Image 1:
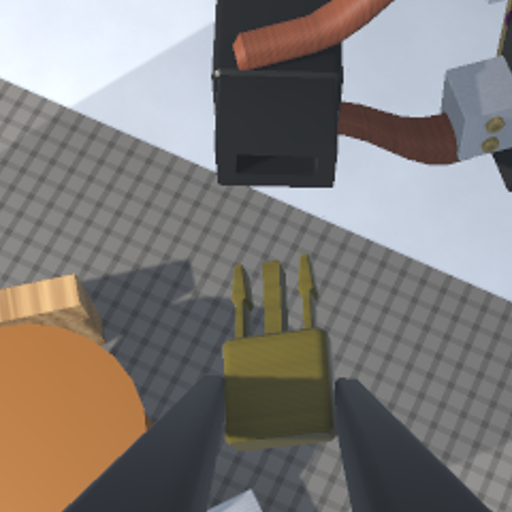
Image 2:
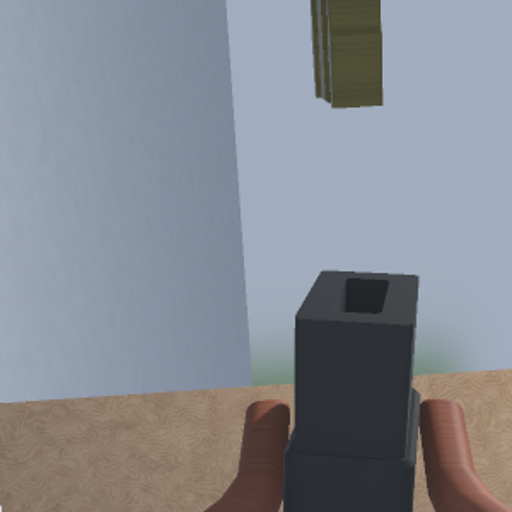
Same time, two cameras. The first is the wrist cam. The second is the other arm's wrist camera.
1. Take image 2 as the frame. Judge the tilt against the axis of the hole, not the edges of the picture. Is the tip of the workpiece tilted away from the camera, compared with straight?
Yes
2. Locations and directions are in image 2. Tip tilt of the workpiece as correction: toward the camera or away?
As correction, the tip should be tilted 3° toward the camera.
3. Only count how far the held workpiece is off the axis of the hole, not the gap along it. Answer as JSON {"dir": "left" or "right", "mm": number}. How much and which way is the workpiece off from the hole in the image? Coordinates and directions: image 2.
{"dir": "left", "mm": 3.0}
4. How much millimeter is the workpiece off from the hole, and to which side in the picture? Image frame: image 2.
3.0 mm to the left
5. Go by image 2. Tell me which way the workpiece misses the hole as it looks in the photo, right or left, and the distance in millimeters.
Left, 3.0 millimeters
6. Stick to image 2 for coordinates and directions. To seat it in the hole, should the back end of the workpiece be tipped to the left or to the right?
right
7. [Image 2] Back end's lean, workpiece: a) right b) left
b
